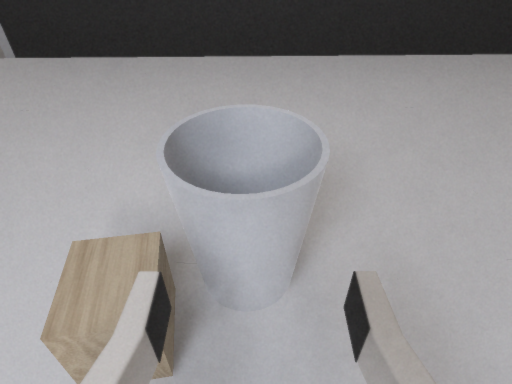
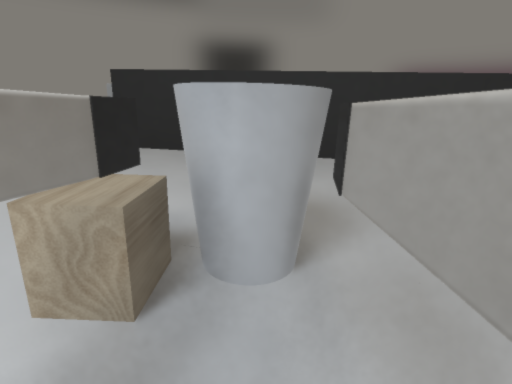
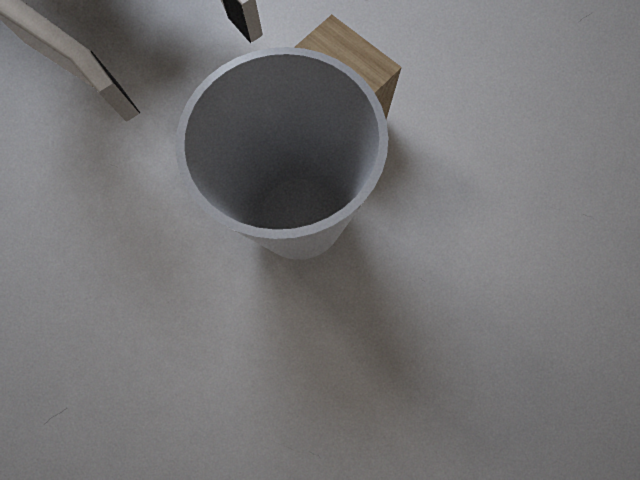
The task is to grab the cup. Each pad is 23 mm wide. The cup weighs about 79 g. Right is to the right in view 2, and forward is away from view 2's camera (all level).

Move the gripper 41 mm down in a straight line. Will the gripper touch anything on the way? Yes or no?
No
